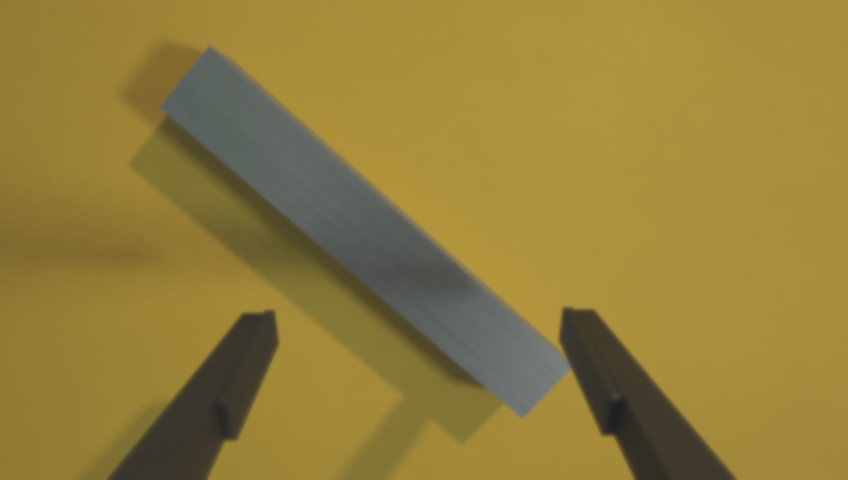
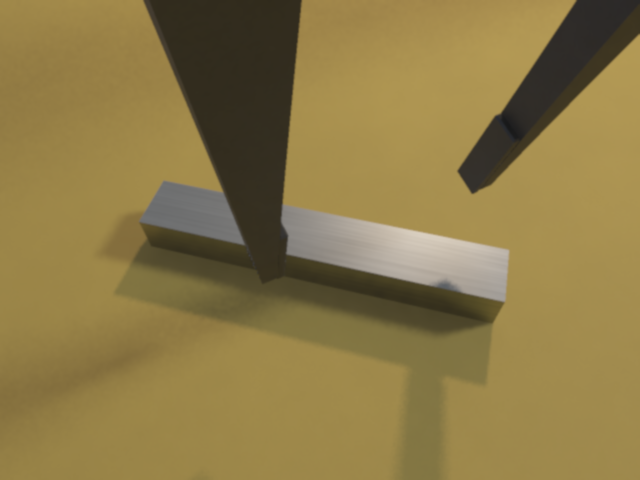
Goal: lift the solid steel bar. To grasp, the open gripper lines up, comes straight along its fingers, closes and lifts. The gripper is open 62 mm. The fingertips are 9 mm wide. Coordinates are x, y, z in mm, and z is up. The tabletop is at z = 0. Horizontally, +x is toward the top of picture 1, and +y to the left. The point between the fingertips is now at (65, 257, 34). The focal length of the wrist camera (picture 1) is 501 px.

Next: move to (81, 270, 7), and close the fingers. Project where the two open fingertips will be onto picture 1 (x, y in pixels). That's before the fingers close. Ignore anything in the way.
(255, 238) and (488, 236)

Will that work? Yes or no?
Yes

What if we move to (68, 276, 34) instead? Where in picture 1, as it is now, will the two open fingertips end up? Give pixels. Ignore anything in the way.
(192, 312) and (476, 309)

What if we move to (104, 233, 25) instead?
(388, 148) and (662, 146)

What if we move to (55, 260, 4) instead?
(300, 326) and (520, 324)
